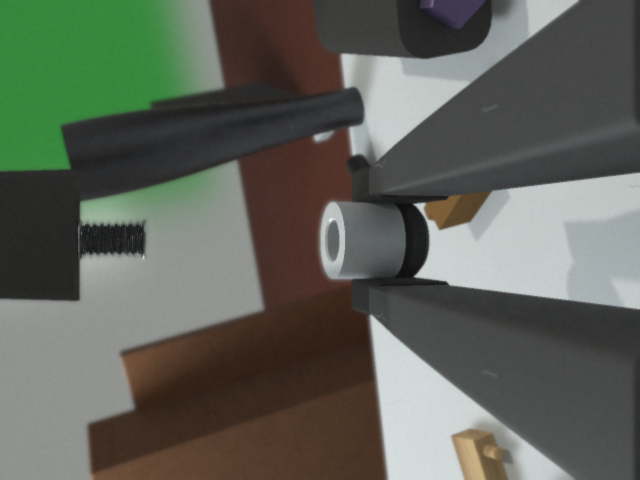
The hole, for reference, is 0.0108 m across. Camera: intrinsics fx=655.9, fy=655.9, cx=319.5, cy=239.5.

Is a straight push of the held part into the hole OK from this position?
Yes. It's lined up and straight, so slide it straight in.
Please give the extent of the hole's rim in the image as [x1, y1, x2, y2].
[325, 219, 338, 261]
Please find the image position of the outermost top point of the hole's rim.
[332, 219]
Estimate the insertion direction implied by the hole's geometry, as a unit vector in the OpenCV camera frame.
[0.95, 0.00, 0.31]
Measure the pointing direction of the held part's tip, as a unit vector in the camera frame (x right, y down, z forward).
[0.95, 0.00, 0.31]
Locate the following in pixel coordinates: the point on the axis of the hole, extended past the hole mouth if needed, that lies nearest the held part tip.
[146, 239]
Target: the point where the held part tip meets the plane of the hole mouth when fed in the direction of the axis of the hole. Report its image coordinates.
[332, 239]
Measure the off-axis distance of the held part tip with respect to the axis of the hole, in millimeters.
0.2
